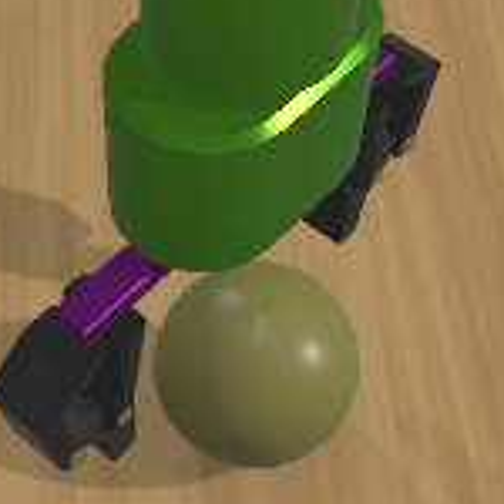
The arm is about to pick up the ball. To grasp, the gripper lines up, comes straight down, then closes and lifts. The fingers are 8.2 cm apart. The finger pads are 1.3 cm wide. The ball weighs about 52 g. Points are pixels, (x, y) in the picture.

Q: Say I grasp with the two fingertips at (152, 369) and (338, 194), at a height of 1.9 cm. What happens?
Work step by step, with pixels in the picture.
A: Way in: a finger hits the ball at (170, 337).
Answer: A finger hits the ball on the way in.
